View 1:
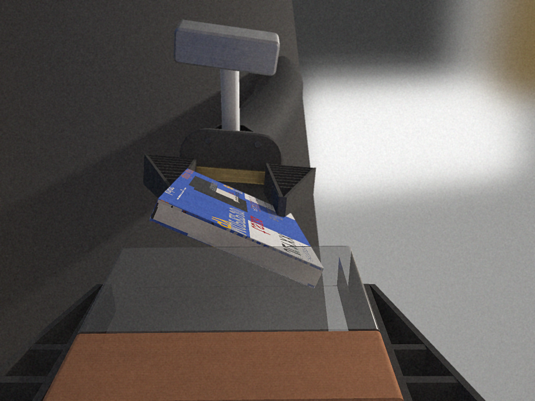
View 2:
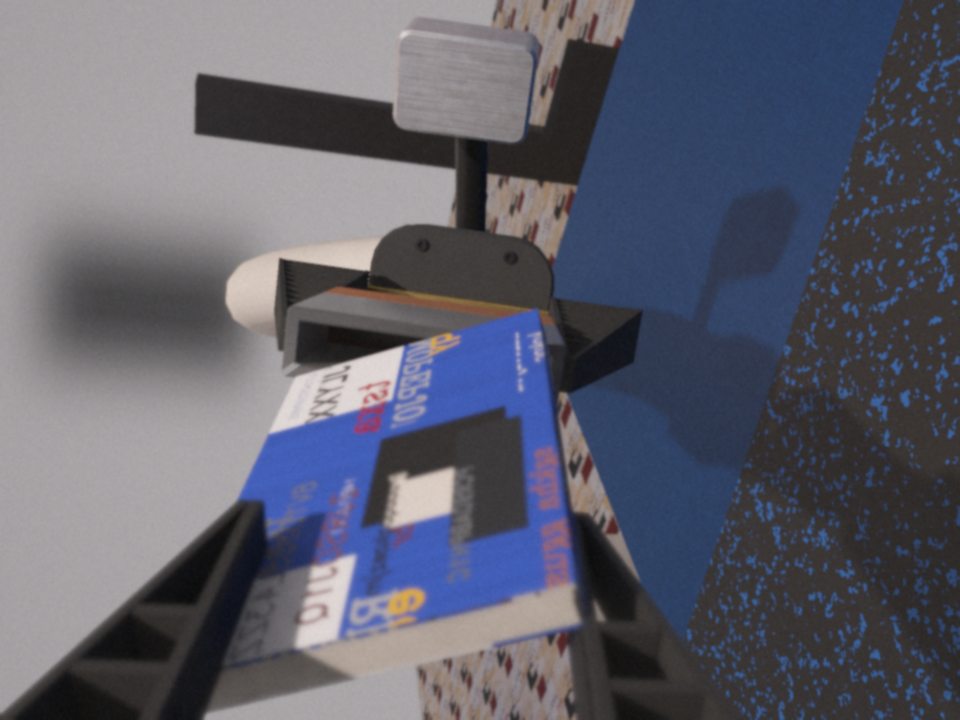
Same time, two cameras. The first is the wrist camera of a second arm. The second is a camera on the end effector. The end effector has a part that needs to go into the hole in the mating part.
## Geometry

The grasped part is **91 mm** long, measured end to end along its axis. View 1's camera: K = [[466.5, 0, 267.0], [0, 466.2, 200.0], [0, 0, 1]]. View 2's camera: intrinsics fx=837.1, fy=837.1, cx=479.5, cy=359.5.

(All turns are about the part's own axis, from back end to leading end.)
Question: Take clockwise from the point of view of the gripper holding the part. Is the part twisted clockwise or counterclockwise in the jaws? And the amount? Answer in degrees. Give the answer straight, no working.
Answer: 19° counterclockwise
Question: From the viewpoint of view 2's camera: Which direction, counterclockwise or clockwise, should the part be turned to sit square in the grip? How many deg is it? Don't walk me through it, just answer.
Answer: 19° clockwise
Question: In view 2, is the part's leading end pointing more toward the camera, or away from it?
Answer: away
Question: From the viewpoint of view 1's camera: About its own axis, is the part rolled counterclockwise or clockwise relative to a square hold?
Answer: clockwise
